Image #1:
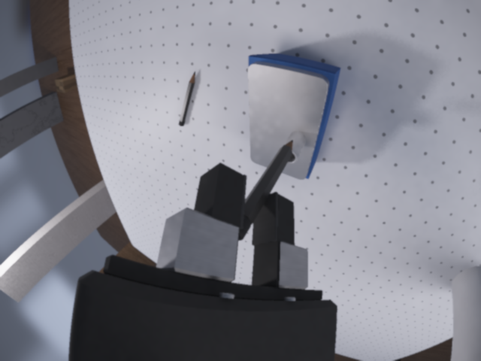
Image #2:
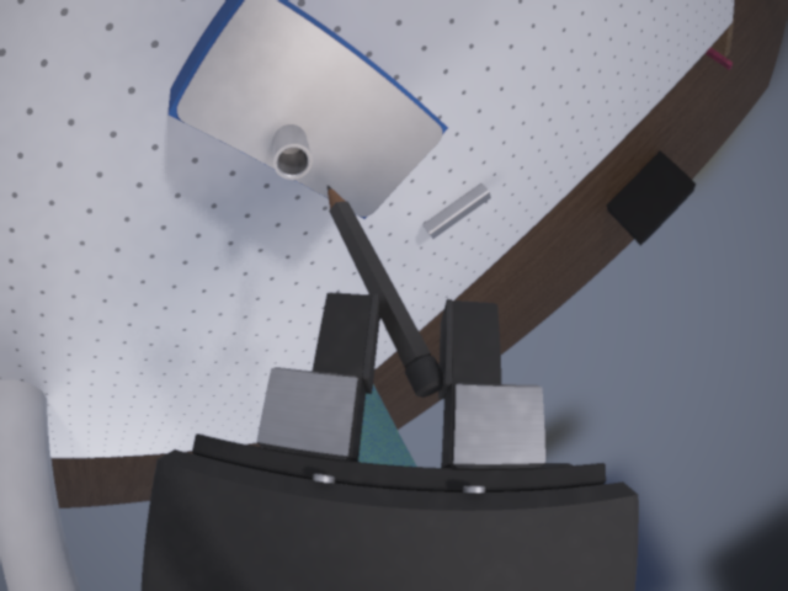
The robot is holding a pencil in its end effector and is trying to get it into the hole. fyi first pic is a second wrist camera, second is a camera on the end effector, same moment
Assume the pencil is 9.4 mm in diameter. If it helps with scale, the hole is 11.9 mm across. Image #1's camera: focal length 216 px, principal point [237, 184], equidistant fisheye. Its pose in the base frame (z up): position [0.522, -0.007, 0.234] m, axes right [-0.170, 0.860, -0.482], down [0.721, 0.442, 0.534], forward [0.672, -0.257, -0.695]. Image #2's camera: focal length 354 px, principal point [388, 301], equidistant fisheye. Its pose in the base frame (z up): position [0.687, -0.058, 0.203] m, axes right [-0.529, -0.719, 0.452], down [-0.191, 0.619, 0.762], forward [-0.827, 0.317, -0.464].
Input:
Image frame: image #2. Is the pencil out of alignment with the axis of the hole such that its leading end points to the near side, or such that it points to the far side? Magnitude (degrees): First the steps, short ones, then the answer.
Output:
Leading end at [327, 185]
50 mm back along its center line: [373, 274]
If it were straight, that would be at [352, 262]
The difference has a component of 20.0 px to the far side
At about 2.36 px/mm, that's 20.0 / 2.36 = 8.5 mm
Its back end leans asin(8.5 / 50) = 10° that way, so its leading end points to the near side
Answer: near side, 10°
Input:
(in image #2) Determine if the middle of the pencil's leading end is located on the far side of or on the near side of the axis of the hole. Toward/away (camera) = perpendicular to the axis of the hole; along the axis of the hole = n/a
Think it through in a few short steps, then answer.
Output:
Image #2: leading end at [327, 185], hole at [293, 162]
Image #1: leading end at [292, 140], hole at [288, 156]
Let g be the gap along the axis, d the offset away from image #2's camera, and s the offset to the right in image #2
s ≈ 11.2 mm
In image #2 it looks 12.2 mm out along the axis: 0.4 g + 0.91 d - 0.09 s = 12.2
In image #1 it looks -12.3 mm out along the axis: 0.72 g - 0.61 d - 0.34 s = -12.3
Solving: g = 0.4 mm, d = 14.4 mm
Answer: far side
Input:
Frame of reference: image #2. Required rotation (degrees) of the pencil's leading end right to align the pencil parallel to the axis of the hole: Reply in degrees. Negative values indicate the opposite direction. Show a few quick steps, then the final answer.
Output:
Leading end at [327, 185]
50 mm back along its center line: [373, 274]
If it were straight, that would be at [352, 262]
The difference has a component of 18.2 px right
At about 3.21 px/mm, that's 18.2 / 3.21 = 5.7 mm
Its back end leans asin(5.7 / 50) = 7° that way, so its leading end points left
Answer: +7
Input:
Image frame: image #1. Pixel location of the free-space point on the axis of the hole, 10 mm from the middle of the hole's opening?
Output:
[283, 165]
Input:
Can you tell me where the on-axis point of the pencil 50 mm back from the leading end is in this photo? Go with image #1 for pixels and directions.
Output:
[268, 179]
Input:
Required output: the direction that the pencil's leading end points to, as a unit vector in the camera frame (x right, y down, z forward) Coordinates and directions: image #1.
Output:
[0.46, -0.58, 0.67]
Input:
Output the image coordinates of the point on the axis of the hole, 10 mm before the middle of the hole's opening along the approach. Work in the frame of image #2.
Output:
[294, 172]
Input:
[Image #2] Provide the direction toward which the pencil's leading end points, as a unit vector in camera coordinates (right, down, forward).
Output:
[-0.40, -0.77, 0.49]
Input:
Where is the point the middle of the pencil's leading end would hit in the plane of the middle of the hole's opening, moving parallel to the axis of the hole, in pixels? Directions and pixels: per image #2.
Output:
[327, 185]
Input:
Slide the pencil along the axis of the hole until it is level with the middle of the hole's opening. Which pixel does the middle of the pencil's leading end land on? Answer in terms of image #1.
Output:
[292, 140]
